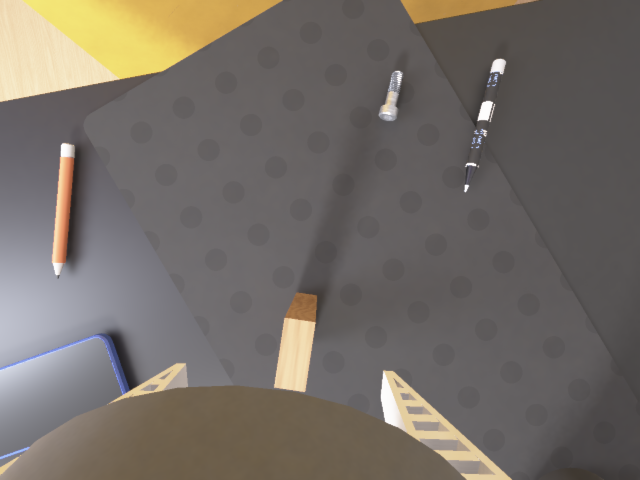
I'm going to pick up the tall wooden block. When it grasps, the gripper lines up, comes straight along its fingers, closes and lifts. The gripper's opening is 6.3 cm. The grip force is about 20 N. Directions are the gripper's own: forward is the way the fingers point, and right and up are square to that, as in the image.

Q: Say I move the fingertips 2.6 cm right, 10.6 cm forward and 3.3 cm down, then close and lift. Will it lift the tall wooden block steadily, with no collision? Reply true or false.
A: false

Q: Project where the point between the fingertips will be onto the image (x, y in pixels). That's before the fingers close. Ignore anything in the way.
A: [341, 316]

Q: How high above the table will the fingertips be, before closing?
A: 6.2 cm

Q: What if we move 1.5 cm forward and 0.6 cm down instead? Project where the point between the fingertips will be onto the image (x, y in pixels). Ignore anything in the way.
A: [289, 367]

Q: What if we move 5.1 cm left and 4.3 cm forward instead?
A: [182, 312]

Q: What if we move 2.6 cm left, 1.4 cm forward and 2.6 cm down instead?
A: [221, 409]

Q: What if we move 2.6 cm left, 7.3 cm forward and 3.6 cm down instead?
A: [255, 345]
